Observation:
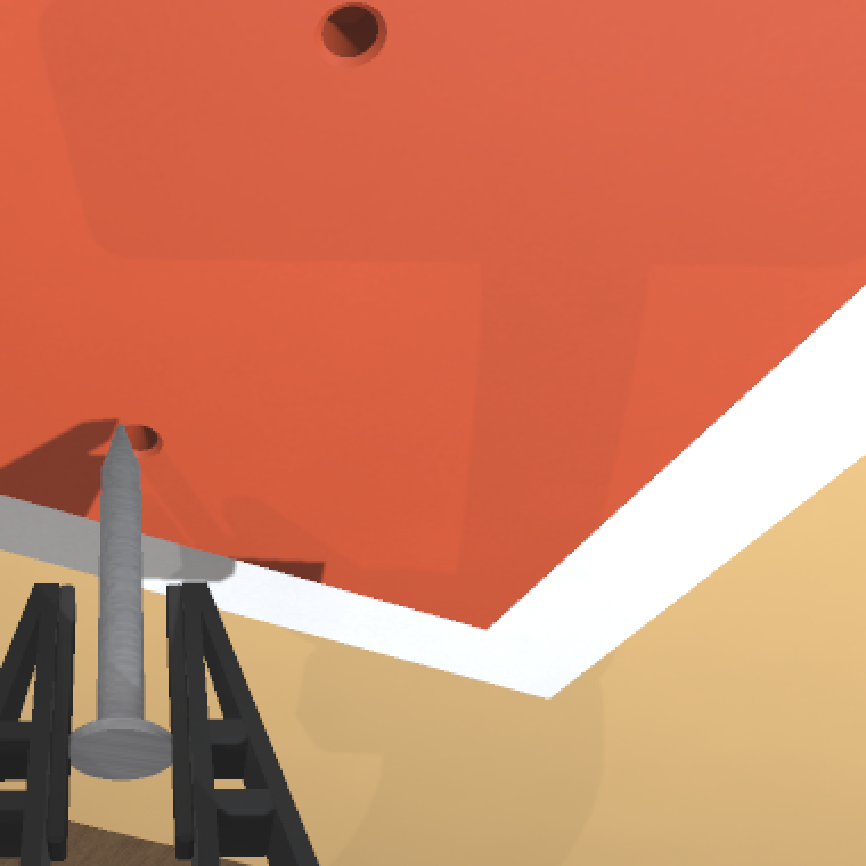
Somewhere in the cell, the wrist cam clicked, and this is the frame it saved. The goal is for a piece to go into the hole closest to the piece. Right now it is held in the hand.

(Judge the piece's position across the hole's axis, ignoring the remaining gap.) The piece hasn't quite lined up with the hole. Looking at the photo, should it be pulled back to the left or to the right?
It should be pulled back to the right.
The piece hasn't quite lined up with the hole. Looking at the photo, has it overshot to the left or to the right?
It has overshot to the left.
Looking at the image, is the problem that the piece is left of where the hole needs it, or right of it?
It's left of it.
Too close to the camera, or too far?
Too close.
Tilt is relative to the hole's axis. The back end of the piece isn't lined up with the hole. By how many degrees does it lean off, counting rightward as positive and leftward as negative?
+6°
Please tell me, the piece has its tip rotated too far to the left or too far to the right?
Too far to the left.
